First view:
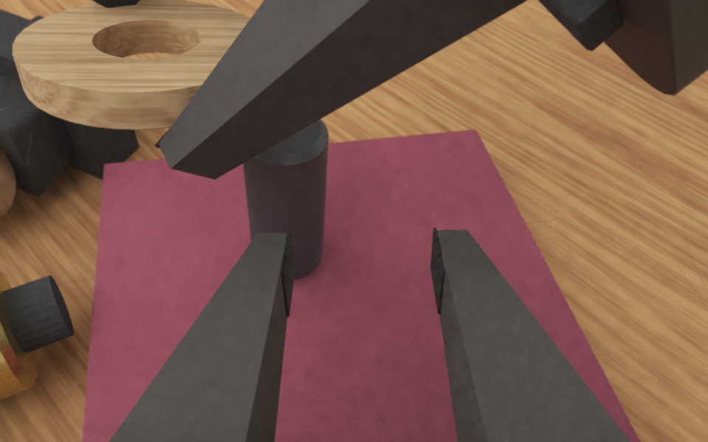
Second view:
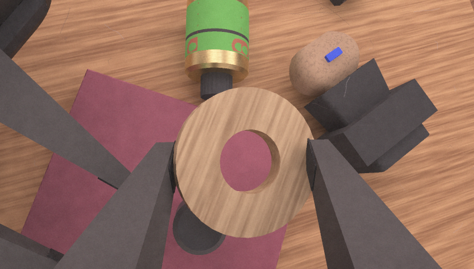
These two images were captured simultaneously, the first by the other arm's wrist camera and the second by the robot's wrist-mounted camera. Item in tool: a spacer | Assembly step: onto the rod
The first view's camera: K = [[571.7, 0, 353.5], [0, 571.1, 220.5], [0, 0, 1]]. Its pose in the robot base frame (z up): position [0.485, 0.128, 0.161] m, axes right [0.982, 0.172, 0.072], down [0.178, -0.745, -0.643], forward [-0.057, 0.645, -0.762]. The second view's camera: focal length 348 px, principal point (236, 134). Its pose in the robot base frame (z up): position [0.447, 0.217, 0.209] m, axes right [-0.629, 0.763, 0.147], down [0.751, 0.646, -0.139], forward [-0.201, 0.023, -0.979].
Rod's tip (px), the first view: (284, 128)
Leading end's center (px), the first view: (153, 72)
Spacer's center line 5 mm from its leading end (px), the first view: (149, 51)
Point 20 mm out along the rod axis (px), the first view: (282, 58)
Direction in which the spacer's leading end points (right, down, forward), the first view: [-0.08, 0.78, 0.62]
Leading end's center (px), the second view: (243, 160)
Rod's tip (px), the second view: (200, 227)
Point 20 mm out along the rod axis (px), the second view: (203, 234)
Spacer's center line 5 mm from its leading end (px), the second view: (248, 161)
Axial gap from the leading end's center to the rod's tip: 1.40 cm
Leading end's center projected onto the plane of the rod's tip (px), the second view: (237, 163)
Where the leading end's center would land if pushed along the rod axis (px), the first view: (164, 120)
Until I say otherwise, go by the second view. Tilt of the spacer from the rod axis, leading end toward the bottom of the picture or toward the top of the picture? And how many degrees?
6° up
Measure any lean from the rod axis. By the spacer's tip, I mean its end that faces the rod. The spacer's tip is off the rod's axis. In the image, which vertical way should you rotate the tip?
Down
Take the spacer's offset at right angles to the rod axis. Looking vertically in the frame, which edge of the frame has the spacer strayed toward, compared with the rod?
The top edge
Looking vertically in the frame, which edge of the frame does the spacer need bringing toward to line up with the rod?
The bottom edge
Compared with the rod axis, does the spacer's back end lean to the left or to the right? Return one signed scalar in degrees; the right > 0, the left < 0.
+10
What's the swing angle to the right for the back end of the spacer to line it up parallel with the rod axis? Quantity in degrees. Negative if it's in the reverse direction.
-10
